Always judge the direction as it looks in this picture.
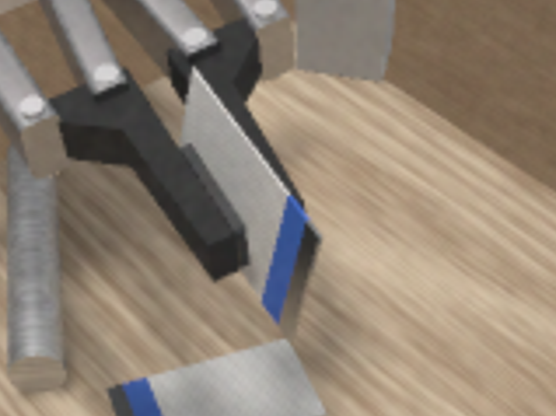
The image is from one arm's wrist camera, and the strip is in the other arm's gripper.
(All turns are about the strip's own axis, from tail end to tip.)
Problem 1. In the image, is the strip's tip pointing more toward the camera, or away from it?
toward

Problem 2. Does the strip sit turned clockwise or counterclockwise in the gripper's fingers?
clockwise
